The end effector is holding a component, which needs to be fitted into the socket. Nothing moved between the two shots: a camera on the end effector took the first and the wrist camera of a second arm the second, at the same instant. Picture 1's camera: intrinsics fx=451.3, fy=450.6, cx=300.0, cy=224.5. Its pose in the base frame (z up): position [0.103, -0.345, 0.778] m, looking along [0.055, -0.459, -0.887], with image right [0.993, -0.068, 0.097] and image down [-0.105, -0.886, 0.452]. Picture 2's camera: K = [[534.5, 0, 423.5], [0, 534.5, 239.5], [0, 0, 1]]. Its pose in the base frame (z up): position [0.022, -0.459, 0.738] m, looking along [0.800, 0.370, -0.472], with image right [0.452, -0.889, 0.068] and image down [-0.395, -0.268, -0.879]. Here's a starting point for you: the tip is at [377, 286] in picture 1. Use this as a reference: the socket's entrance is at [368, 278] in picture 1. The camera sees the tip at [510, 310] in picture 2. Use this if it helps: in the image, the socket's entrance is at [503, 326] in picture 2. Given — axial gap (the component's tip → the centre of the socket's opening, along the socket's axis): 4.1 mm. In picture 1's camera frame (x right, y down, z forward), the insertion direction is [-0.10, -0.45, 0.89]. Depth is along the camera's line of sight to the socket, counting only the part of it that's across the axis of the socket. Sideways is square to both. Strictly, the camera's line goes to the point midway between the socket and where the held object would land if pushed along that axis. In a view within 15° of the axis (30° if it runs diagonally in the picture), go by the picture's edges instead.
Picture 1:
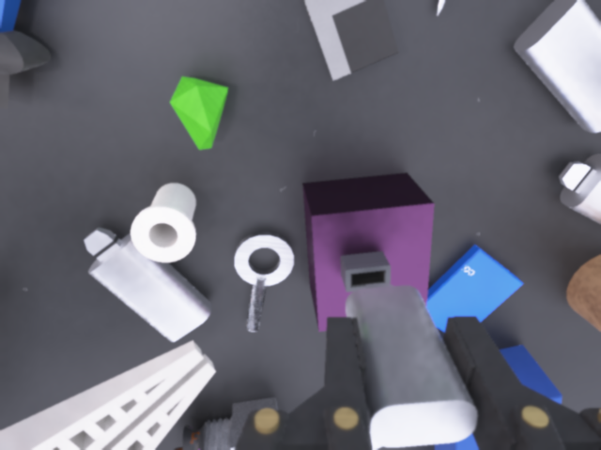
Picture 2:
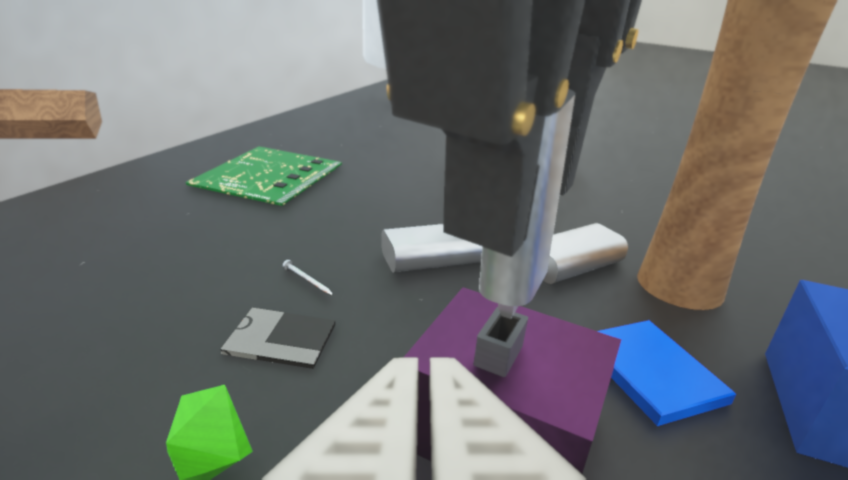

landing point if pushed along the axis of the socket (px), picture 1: [373, 279]
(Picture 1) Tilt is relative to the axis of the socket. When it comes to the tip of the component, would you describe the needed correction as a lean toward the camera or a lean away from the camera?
Toward
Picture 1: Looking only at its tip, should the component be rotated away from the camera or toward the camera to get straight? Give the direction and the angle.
Toward the camera, 3°
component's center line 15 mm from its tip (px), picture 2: [516, 260]
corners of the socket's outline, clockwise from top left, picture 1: [351, 274], [384, 271], [384, 282], [352, 286]
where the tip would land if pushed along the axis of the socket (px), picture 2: [508, 323]
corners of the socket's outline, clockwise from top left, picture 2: [502, 312], [518, 318], [505, 341], [487, 334]
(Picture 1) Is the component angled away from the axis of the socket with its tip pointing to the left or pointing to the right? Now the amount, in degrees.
right, 3 degrees
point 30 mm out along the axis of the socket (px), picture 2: [521, 221]
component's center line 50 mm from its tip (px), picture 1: [418, 408]
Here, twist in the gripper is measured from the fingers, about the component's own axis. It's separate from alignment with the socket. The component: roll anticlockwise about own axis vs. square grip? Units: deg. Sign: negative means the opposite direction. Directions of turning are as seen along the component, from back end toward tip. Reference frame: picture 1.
5
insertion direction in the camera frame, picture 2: [-0.07, 0.88, 0.47]
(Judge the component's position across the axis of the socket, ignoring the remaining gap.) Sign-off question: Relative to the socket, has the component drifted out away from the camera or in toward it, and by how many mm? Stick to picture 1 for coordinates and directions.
Out away from the camera, 1.2 mm
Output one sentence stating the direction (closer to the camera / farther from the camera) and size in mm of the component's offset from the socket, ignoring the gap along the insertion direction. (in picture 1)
The component is 1.2 mm farther from the camera.
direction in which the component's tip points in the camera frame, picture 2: [-0.01, 0.86, 0.51]
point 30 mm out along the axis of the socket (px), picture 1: [393, 339]
